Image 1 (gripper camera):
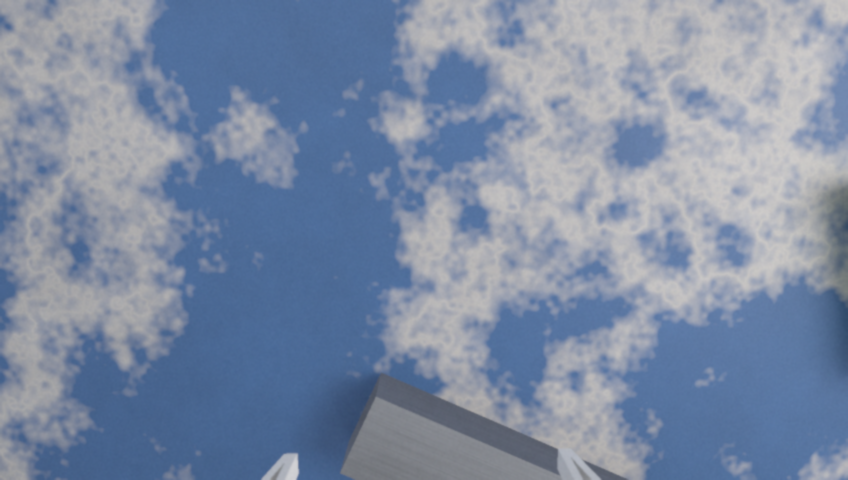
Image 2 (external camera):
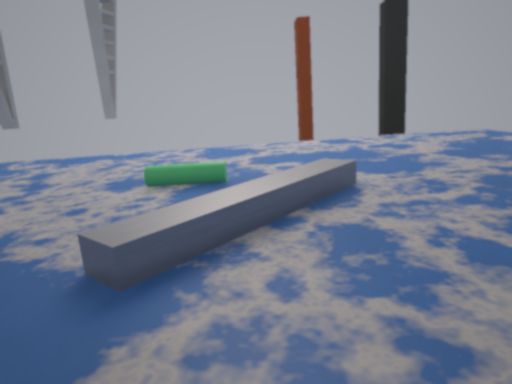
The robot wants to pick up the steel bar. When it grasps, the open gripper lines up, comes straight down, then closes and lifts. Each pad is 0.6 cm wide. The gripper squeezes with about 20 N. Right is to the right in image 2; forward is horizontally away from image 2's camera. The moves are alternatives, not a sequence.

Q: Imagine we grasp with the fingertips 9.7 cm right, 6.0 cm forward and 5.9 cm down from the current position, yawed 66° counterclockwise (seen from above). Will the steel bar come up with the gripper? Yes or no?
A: Yes

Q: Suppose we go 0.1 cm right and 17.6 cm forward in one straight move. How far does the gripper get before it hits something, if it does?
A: All the way

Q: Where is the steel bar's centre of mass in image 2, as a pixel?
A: (258, 201)

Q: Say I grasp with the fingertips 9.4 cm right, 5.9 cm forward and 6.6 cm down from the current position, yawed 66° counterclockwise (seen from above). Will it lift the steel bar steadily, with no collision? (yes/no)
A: yes

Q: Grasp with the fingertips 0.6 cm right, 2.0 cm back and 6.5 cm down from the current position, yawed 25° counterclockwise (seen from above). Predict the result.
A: It slips out as the fingers close.

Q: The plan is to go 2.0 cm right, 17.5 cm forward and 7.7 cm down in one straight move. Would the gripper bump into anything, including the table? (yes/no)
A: yes
